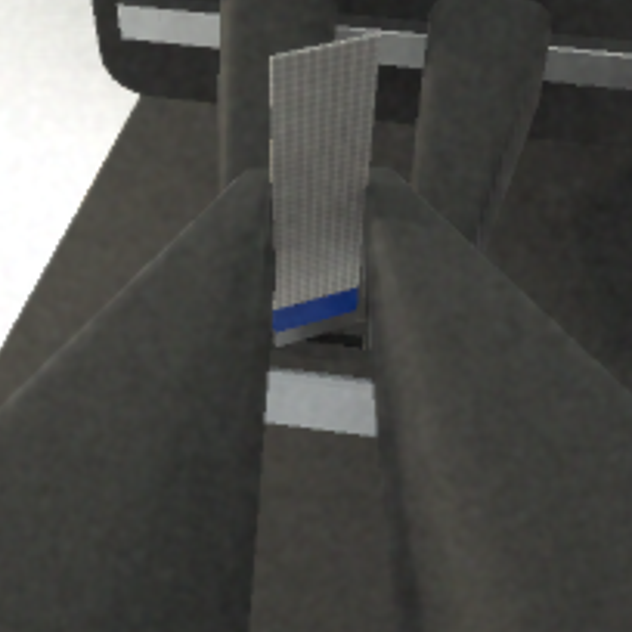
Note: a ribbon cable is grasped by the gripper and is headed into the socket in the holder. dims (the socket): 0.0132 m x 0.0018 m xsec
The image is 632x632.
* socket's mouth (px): [316, 335]
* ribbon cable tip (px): [315, 333]
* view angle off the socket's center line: 25 deg
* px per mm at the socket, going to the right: 6.9
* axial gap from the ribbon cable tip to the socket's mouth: 0.6 mm
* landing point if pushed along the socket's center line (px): [315, 335]
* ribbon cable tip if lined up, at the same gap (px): [316, 334]
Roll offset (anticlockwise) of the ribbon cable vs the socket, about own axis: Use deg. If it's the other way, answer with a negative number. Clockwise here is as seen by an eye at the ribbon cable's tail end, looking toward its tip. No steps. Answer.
+26
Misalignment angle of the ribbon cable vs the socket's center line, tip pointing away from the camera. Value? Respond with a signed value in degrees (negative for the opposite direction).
-4
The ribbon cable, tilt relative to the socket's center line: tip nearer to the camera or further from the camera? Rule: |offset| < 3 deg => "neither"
nearer
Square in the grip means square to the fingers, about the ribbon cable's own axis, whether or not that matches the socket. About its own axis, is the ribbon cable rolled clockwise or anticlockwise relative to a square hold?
anticlockwise
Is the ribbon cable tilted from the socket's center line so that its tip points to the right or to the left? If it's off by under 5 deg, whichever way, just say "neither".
neither
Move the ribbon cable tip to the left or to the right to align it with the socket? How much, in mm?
right, 0.2 mm
